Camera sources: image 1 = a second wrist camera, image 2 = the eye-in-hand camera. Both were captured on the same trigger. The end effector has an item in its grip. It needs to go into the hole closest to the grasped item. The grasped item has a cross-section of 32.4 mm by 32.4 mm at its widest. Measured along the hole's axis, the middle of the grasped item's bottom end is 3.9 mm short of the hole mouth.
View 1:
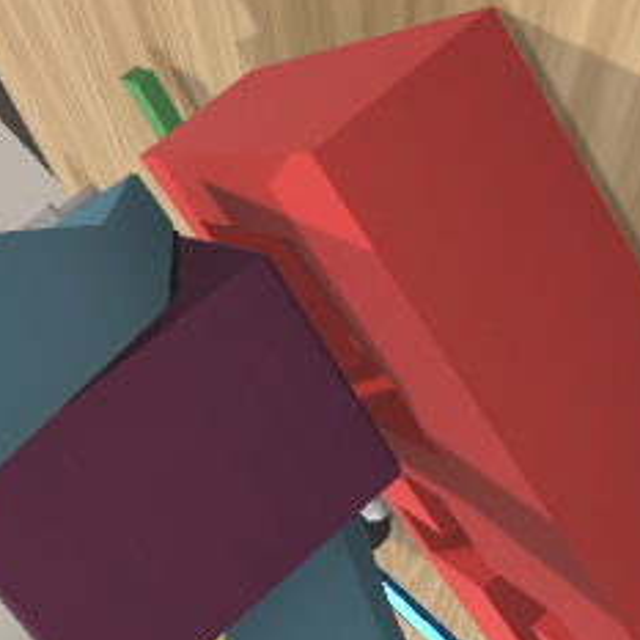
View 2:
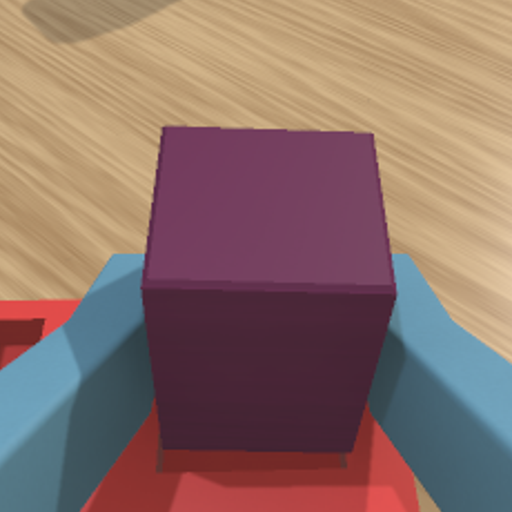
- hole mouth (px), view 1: (309, 329)
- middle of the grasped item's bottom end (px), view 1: (278, 338)
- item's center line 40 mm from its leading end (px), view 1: (25, 542)
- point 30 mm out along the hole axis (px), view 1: (129, 482)
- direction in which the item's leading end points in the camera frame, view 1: [0.78, -0.59, 0.23]
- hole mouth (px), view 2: (250, 391)
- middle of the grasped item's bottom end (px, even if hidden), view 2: (257, 375)
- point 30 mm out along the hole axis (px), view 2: (247, 282)
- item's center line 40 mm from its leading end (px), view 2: (267, 218)
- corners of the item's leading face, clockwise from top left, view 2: (179, 308), (335, 312), (346, 451), (167, 447)
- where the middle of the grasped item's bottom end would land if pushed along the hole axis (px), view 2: (257, 387)
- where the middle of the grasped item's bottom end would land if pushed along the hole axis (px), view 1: (300, 319)
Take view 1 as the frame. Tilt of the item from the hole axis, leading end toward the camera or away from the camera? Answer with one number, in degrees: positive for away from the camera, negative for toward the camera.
+3
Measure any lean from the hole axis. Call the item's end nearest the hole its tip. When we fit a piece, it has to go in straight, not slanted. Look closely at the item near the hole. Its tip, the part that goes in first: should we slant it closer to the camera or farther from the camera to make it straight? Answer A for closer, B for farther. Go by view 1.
A
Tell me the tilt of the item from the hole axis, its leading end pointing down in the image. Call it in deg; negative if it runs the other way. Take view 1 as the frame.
+1
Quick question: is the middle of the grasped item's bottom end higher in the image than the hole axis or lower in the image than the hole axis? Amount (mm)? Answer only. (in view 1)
higher, 1.7 mm
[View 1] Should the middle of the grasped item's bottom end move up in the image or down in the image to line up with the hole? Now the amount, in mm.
down, 1.7 mm
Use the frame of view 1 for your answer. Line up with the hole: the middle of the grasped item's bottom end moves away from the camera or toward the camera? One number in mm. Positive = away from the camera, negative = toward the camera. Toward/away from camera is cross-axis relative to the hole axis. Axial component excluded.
-0.3
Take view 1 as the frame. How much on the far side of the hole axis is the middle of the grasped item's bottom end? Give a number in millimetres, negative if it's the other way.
+0.3
